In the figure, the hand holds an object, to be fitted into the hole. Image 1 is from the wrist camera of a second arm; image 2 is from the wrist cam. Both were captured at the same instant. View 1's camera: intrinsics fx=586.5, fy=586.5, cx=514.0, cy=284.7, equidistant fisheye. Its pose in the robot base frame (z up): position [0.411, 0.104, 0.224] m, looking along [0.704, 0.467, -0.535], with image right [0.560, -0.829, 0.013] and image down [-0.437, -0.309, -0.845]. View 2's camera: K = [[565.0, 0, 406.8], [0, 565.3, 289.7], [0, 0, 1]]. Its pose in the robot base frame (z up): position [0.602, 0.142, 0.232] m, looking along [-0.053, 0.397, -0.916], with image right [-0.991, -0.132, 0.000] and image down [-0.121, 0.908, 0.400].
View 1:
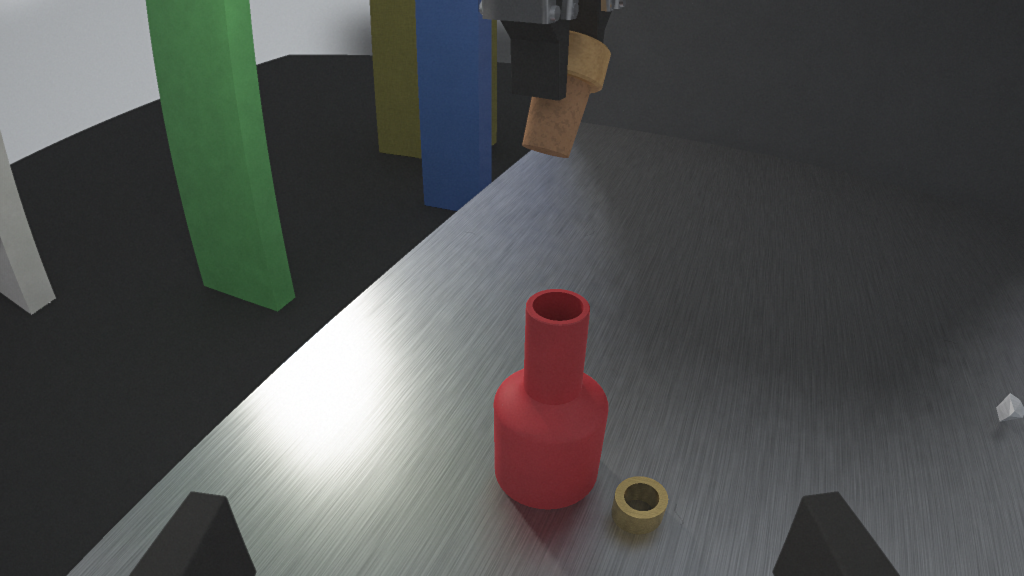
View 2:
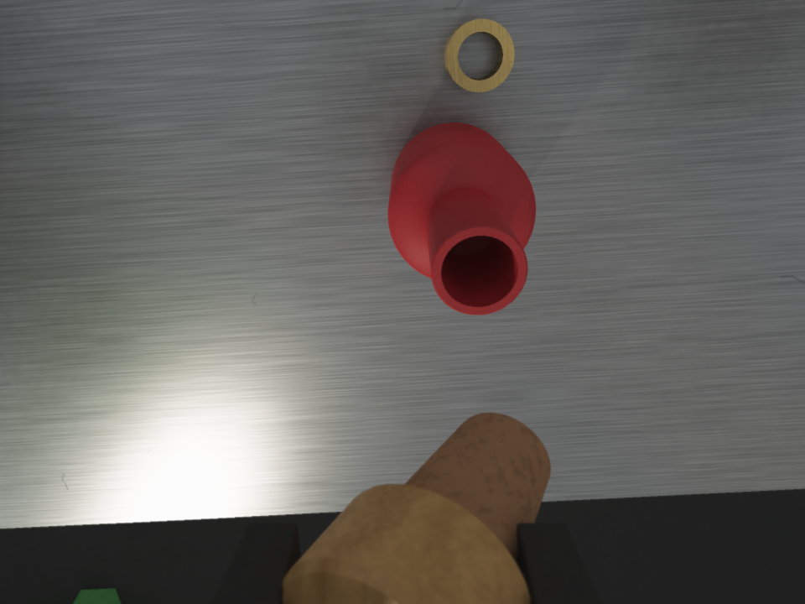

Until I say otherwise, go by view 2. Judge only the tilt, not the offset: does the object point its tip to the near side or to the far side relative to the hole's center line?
Far side
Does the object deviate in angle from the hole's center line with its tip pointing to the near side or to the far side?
Far side
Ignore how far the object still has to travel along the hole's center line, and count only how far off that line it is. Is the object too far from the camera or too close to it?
Too far from the camera, by 8.0 mm.
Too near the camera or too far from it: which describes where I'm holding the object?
Too far from it.
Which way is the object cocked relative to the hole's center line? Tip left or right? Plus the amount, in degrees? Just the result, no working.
Right, 27°
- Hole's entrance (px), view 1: [558, 305]
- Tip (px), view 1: [545, 151]
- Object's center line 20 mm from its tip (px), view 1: [559, 97]
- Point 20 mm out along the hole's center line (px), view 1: [561, 260]
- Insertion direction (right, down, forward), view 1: [-0.01, 0.84, 0.54]
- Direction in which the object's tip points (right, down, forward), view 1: [-0.26, 0.96, 0.12]
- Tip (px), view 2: [501, 457]
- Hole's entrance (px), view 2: [479, 272]
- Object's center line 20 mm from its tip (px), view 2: [451, 538]
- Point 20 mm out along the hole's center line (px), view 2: [489, 305]
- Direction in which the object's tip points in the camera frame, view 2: [0.48, -0.32, 0.82]
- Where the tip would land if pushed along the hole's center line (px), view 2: [466, 304]
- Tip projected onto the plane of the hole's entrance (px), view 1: [539, 296]
